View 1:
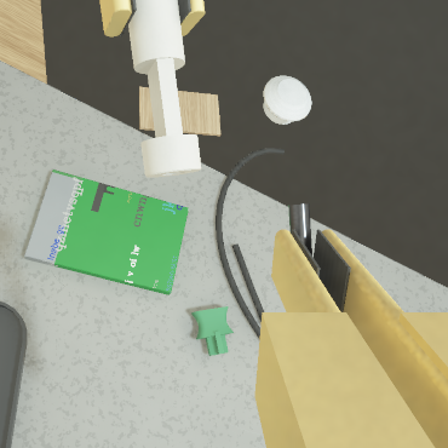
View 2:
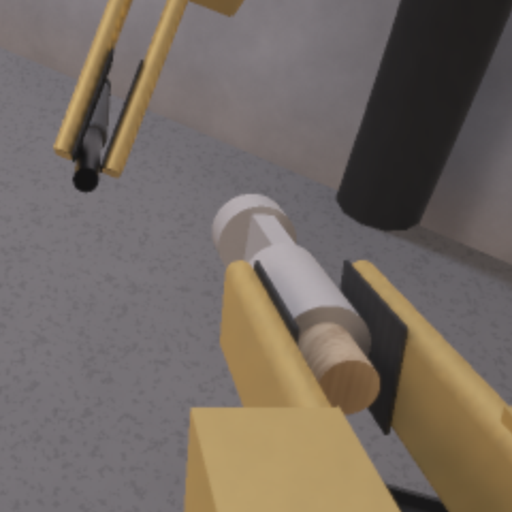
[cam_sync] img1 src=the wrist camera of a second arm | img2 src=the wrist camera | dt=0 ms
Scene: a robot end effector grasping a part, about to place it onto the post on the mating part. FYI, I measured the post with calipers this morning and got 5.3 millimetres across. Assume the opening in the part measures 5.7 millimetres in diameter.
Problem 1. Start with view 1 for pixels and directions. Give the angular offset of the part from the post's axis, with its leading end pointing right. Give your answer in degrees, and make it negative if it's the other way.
2
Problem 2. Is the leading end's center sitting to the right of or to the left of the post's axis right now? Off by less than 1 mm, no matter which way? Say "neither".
Left
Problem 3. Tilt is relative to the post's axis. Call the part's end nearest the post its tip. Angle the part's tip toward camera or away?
toward
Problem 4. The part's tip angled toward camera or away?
away
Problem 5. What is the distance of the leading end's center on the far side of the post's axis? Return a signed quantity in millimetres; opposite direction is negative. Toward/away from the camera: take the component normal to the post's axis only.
-8.9
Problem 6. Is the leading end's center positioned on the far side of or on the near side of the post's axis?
Near side
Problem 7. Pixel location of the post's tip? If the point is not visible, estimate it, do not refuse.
(298, 204)
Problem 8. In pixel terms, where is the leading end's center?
(173, 173)
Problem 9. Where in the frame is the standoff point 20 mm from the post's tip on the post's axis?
(293, 126)
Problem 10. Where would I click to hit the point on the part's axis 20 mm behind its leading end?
(162, 91)
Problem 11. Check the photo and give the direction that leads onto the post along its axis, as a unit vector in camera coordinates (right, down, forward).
[0.09, 0.99, 0.08]
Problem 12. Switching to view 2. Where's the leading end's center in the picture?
(248, 229)
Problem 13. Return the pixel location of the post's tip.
(85, 180)
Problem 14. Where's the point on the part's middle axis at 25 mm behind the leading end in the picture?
(279, 277)
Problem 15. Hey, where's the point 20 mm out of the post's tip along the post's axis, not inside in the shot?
(81, 210)
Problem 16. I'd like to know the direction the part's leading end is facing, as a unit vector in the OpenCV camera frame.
[0.00, -0.40, 0.92]
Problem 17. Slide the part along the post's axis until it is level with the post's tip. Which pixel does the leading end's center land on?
(241, 212)
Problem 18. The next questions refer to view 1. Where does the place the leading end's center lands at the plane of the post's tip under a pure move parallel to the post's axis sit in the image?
(176, 214)
